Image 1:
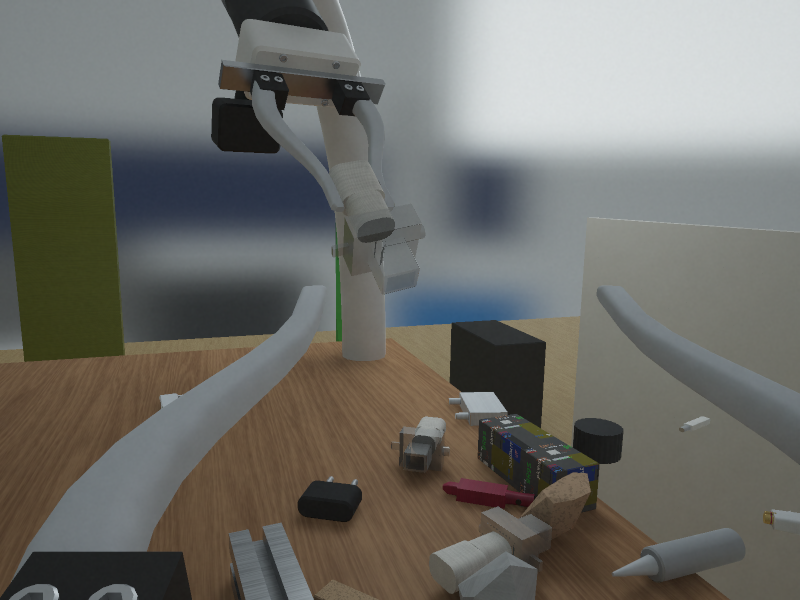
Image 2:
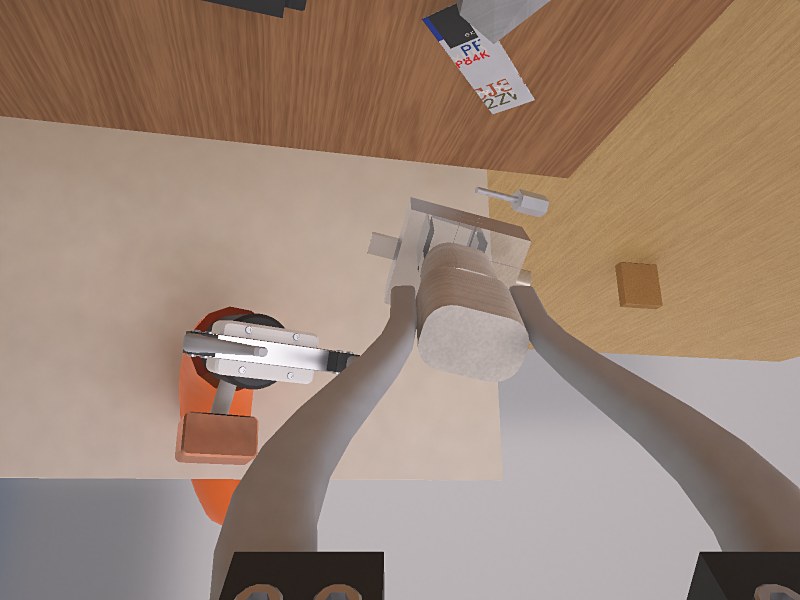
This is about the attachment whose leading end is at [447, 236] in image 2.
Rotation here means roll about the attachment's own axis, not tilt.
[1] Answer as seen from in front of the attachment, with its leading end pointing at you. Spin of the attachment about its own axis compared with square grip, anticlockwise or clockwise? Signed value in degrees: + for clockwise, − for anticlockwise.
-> -15
